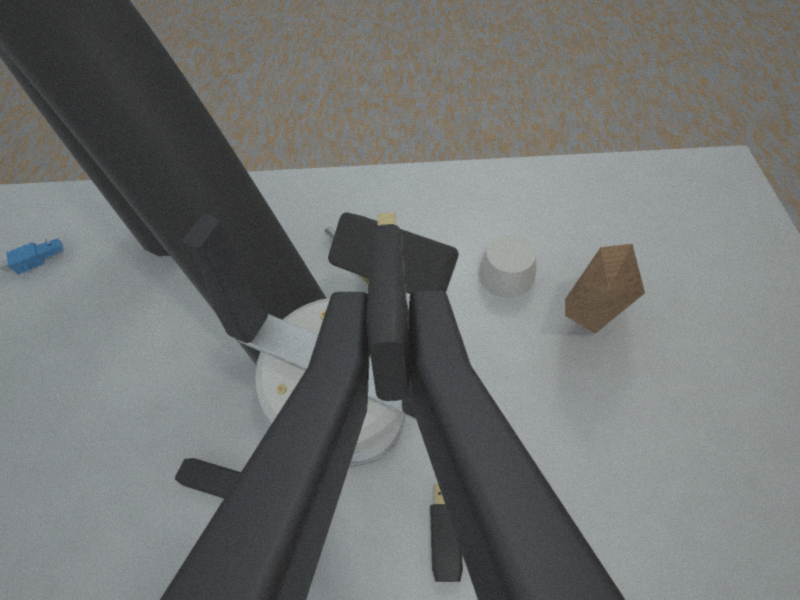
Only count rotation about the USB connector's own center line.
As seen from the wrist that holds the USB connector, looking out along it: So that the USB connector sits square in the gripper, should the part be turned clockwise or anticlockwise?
clockwise

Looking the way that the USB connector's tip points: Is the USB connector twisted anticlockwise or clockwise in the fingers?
anticlockwise

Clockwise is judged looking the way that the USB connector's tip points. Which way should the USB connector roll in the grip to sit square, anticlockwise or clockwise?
clockwise
